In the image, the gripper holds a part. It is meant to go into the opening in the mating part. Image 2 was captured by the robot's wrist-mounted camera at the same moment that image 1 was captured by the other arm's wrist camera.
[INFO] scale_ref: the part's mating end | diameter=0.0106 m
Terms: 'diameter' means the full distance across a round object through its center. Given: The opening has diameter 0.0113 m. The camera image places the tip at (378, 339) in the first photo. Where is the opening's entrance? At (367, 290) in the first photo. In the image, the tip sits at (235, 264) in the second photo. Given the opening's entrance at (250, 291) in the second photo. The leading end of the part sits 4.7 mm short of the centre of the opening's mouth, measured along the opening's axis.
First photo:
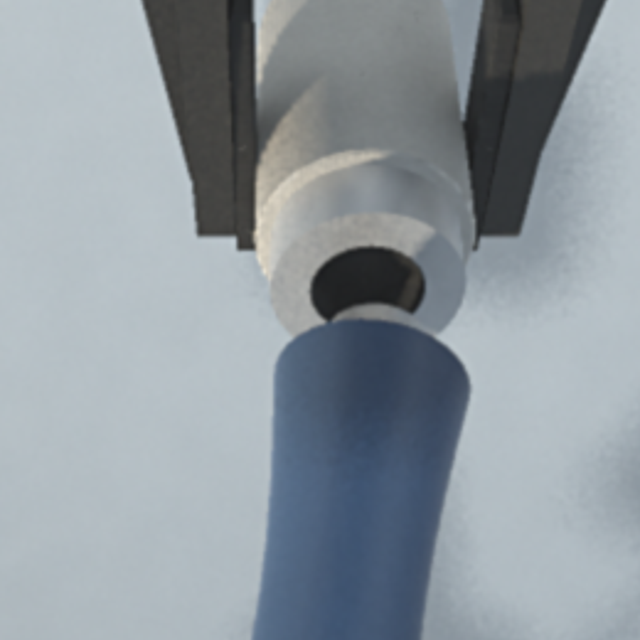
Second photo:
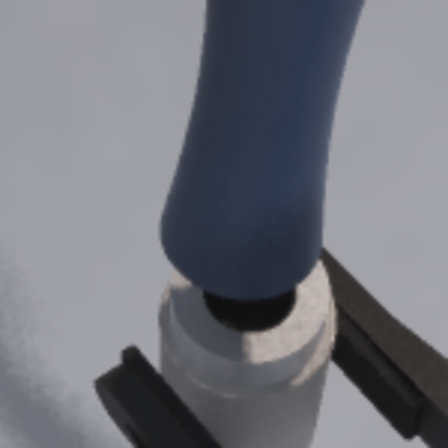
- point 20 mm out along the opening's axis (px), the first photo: (376, 445)
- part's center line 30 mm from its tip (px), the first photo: (341, 600)
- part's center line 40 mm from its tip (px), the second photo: (280, 16)
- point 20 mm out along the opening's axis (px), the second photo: (258, 204)
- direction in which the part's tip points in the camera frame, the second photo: [-0.10, 0.53, 0.85]
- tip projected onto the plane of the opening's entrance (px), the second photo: (234, 283)
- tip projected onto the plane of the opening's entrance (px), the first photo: (375, 305)
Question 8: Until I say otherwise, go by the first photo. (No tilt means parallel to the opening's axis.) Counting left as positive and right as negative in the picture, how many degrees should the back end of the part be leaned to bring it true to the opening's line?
-9°
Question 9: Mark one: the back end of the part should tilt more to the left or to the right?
right
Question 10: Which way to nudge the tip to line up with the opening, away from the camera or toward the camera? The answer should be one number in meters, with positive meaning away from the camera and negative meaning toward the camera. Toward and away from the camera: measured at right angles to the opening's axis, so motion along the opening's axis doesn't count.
-0.0021
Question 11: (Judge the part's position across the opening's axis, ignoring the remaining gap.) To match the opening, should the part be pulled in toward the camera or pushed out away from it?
Pulled in
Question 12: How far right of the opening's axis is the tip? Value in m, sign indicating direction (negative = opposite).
0.0007
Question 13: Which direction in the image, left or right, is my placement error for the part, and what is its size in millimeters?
Right, 0.7 mm
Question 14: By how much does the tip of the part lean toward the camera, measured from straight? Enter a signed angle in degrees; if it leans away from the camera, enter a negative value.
3°
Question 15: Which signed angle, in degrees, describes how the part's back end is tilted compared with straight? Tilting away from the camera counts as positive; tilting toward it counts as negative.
+3°
